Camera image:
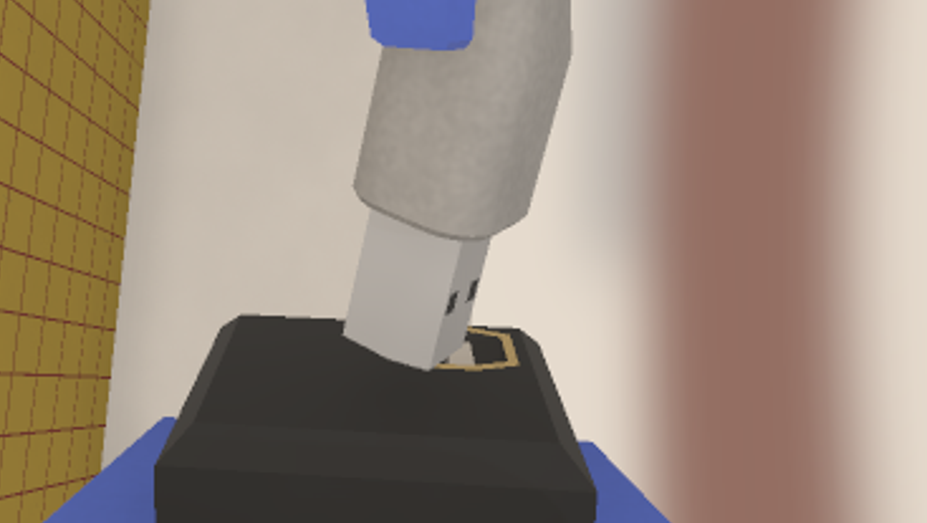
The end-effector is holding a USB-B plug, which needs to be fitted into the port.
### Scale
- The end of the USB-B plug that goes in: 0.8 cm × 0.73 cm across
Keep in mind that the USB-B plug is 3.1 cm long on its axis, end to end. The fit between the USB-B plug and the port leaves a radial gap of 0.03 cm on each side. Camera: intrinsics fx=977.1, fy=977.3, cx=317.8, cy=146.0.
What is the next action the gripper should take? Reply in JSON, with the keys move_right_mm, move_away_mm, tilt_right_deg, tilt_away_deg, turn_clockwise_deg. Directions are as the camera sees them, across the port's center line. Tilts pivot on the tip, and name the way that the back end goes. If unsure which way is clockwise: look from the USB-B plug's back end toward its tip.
{"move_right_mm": 4.7, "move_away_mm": 10.8, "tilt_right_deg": -10, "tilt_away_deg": 7, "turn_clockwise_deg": -30}
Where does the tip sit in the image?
(406, 341)
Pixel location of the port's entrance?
(461, 347)
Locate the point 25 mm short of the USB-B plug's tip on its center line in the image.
(479, 40)
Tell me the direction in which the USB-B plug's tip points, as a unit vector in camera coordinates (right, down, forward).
[-0.19, 0.93, 0.31]
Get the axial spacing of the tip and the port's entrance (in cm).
0.4 cm
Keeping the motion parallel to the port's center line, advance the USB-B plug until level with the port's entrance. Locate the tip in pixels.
(404, 392)
